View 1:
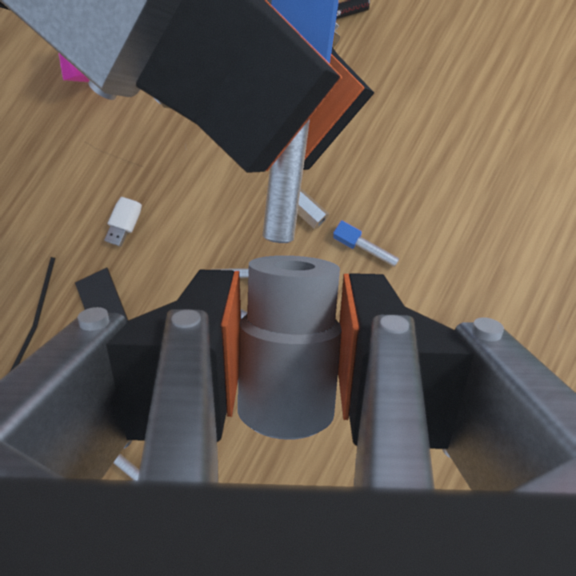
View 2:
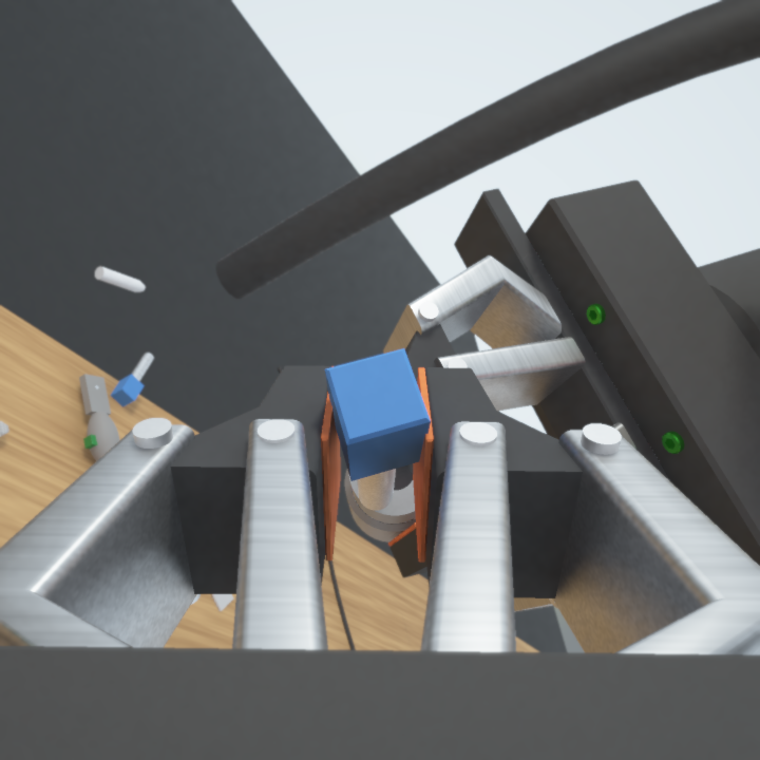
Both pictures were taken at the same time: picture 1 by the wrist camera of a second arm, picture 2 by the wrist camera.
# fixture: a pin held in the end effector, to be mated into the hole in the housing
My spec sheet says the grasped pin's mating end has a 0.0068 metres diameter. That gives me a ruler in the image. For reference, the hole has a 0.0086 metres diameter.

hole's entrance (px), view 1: [294, 265]
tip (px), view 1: [277, 239]
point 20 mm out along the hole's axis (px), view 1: [300, 164]
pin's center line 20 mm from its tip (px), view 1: [289, 142]
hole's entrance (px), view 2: [394, 469]
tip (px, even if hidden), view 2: [375, 493]
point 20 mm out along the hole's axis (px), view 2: [396, 443]
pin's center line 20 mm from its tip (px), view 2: [376, 461]
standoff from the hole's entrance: 4 mm
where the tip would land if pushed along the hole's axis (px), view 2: [375, 497]
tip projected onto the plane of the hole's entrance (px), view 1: [277, 258]

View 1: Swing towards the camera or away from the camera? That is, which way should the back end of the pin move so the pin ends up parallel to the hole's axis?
away

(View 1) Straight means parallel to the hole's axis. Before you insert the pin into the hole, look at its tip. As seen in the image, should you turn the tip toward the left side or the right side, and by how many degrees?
The right side, 4 degrees

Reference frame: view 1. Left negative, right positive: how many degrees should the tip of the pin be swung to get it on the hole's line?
4°

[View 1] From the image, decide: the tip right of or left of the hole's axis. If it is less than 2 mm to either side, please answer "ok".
left

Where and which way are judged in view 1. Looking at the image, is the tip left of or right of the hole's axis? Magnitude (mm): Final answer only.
4 mm left

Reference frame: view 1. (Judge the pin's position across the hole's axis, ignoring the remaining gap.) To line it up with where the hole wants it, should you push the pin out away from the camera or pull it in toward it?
Pull in

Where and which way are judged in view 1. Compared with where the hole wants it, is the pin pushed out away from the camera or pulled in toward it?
Pushed out

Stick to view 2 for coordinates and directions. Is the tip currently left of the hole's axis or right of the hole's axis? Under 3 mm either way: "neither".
left

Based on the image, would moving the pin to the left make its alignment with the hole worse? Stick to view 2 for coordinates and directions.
Yes
